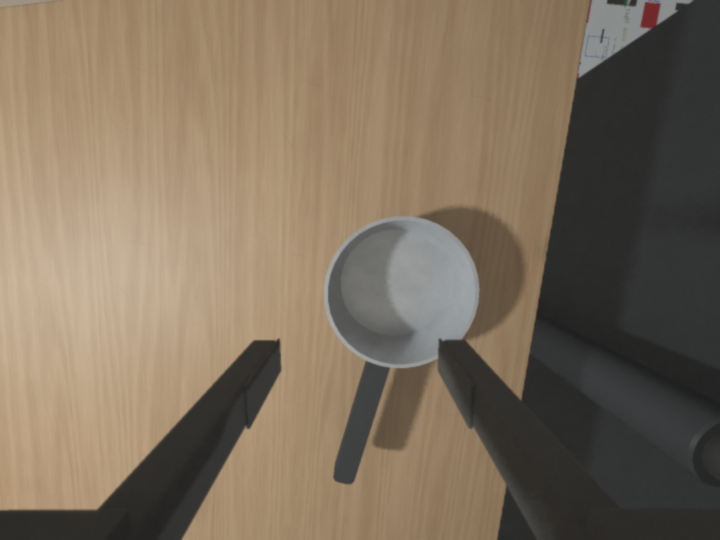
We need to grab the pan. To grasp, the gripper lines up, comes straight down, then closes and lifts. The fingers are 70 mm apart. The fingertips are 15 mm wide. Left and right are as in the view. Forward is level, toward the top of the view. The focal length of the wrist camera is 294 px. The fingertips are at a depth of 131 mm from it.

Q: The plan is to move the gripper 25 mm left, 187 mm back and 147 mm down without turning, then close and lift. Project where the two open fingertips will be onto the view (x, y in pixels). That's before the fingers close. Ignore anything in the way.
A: (301, 464) and (369, 464)

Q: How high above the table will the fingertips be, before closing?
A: 39 mm

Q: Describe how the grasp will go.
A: It swings in the fingers, since they grip too far from its center of mass.
